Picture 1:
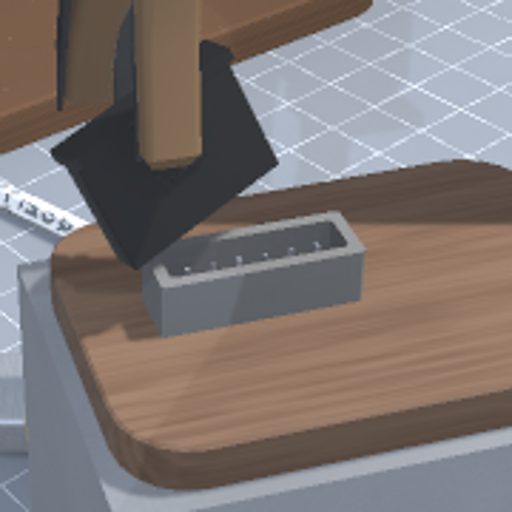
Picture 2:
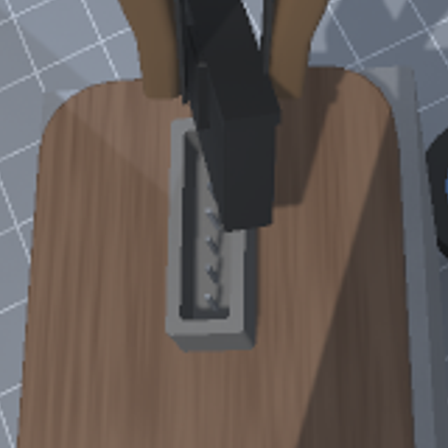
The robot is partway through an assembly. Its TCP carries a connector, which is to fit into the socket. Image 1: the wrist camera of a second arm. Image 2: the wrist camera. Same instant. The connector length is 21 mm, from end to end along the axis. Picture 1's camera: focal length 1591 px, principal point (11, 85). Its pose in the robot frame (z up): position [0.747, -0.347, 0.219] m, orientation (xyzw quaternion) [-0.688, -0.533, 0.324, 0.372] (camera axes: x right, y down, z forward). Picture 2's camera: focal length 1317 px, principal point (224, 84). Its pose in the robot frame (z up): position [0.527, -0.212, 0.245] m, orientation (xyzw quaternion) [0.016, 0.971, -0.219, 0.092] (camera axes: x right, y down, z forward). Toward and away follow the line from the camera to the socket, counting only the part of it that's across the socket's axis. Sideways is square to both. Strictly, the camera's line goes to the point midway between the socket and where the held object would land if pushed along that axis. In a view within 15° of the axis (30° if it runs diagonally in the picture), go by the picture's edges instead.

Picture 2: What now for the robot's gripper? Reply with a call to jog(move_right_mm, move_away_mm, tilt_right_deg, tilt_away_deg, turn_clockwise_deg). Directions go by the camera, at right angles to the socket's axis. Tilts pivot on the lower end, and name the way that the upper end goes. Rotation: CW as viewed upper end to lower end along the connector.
jog(-7.0, -4.7, -19, -16, 14)
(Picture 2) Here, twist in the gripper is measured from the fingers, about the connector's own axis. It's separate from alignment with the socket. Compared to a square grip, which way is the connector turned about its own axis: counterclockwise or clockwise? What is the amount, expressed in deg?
12° counterclockwise
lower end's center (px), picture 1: (198, 211)
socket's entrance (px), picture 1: (252, 248)
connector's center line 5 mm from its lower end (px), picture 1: (185, 185)
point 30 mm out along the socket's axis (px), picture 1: (259, 80)
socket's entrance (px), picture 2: (206, 221)
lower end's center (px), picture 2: (227, 156)
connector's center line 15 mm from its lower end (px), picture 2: (227, 76)
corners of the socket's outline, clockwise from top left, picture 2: (184, 130), (231, 127), (230, 319), (179, 321)
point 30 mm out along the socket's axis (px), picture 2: (157, 140)
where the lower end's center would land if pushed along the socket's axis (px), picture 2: (234, 171)
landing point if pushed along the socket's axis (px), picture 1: (198, 241)
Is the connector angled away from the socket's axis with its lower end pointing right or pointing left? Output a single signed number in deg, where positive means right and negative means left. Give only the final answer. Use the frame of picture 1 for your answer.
25
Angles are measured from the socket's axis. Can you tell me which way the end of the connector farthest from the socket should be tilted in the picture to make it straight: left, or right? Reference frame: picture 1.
Right
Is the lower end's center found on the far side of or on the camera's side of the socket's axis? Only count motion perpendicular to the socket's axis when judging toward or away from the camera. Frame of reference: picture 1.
far side
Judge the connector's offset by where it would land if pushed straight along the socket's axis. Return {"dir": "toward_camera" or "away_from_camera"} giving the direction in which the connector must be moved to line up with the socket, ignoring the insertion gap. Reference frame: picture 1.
{"dir": "toward_camera"}
